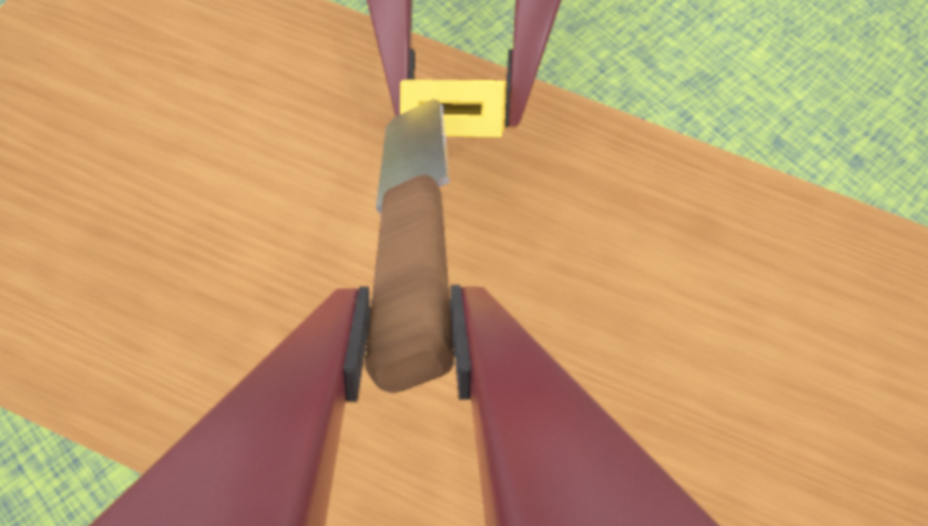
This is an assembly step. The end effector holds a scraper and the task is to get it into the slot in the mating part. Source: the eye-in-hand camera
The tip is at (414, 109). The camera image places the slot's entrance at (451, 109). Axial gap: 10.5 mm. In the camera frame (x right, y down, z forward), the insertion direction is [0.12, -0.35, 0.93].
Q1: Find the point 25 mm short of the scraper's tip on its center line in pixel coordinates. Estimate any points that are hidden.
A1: (413, 132)

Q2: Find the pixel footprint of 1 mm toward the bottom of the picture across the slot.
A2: 2.9

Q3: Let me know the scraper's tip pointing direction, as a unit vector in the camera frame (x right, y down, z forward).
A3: [-0.02, -0.57, 0.82]

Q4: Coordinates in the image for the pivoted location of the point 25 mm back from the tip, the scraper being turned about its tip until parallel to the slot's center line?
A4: (401, 112)

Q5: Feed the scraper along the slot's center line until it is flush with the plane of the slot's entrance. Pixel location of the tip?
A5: (418, 107)

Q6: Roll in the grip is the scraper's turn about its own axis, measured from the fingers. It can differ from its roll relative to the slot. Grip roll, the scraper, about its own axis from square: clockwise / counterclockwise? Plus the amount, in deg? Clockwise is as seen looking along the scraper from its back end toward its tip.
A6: 25 deg counterclockwise

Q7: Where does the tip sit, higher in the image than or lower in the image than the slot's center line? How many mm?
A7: 0 mm

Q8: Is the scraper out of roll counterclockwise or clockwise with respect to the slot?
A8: Counterclockwise

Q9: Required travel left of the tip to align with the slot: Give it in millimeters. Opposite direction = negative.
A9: -12

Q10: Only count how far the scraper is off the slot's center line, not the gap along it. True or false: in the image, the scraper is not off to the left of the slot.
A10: False

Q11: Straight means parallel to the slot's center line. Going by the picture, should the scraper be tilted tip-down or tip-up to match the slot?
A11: tip-down

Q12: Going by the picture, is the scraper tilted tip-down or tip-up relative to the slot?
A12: tip-up

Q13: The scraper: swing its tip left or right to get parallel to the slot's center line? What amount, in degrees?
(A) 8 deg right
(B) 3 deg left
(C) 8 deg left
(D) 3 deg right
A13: A

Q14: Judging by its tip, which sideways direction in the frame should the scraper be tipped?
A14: Right

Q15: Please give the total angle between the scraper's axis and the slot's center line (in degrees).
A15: 16
